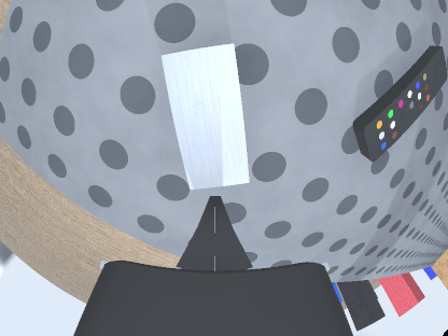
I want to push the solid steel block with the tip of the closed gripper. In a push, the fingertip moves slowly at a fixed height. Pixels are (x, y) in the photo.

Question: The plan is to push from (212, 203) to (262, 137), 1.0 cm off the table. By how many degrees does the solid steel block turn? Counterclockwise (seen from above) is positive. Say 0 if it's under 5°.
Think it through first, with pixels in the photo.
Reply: In the photo, it goes mostly up.
The center of mass is at (209, 120).
The push's line passes right of the center of mass.
Pushing up, right of the center of mass, turns it counterclockwise.
Answer: 35
